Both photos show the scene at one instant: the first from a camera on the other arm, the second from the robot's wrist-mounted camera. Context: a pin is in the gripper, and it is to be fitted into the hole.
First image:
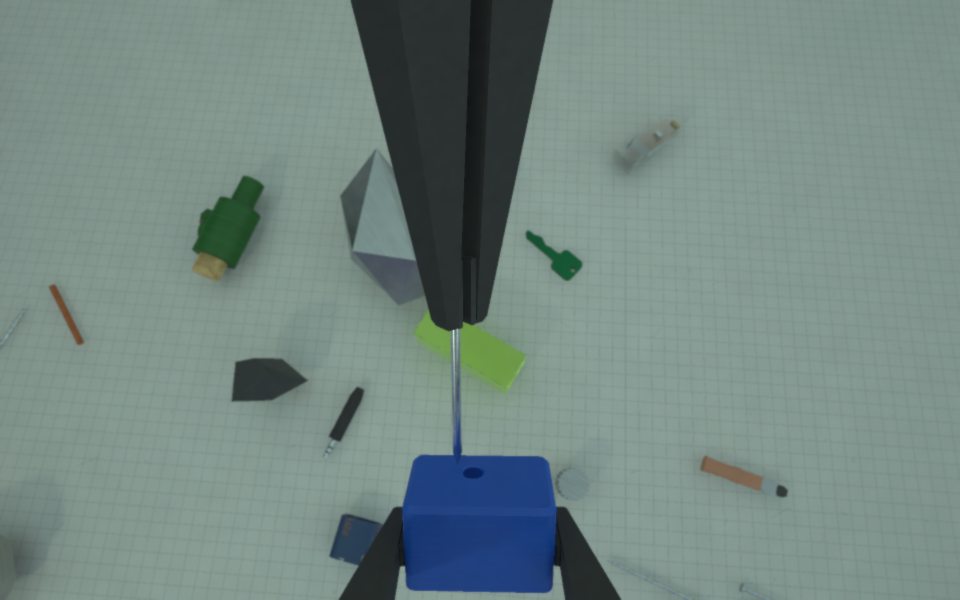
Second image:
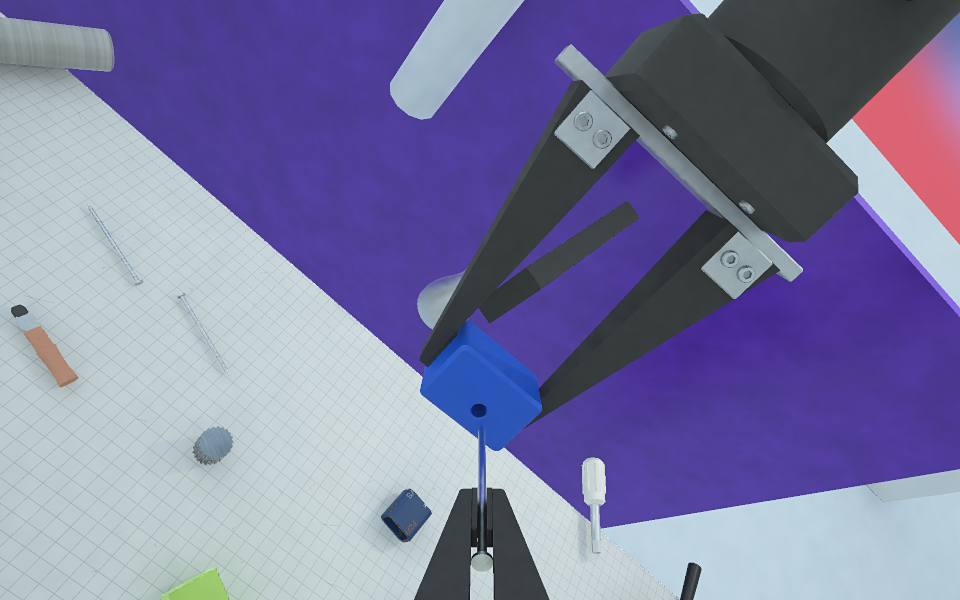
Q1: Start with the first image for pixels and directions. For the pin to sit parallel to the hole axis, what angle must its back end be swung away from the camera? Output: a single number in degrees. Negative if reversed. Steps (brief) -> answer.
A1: If it were straight, the pin would be seen about 57° from end-on
It's seen about 57° from end-on
Its back end leans 57 - 57 = 0°
=> 0
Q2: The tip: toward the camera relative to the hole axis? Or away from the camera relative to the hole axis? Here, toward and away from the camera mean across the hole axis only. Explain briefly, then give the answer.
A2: The first image: tip at (457, 463), hole at (473, 471)
The second image: tip at (481, 424), hole at (478, 411)
Let g be the gap along the axis, d the offset away from the first image's camera, and s the offset to the right in the first image
s ≈ -4.2 mm
In the first image it looks 2.1 mm out along the axis: 0.83 g + 0.56 d + 0.01 s = 2.1
In the second image it looks 1.1 mm across the axis (right is positive): -0.62 d - 0.79 s = 1.1
Solving: g = 0.2 mm, d = 3.6 mm
=> Away
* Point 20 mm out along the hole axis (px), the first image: (472, 404)
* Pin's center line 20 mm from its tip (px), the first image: (456, 398)
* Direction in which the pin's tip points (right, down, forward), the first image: [0.00, 0.95, 0.30]
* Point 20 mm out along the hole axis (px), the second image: (478, 443)
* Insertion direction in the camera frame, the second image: [0.00, -0.33, 0.94]
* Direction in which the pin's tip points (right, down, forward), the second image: [0.00, -0.33, 0.94]
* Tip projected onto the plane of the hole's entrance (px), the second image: (481, 424)
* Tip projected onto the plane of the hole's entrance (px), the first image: (457, 464)
